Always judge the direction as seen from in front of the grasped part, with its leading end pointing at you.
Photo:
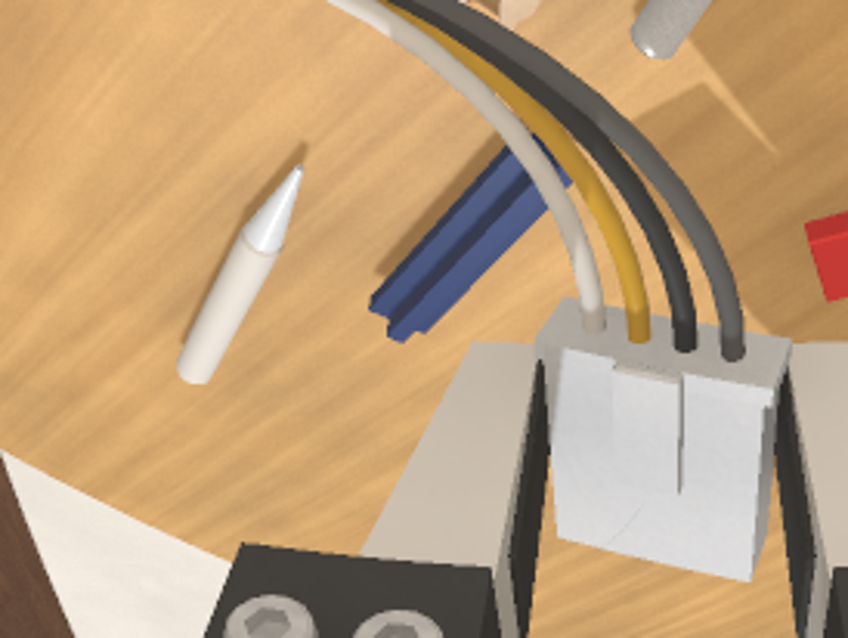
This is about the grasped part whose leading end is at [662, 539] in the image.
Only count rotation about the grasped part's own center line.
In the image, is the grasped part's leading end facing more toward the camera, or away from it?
away
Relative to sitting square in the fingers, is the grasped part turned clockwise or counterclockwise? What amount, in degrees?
17.9 degrees counterclockwise
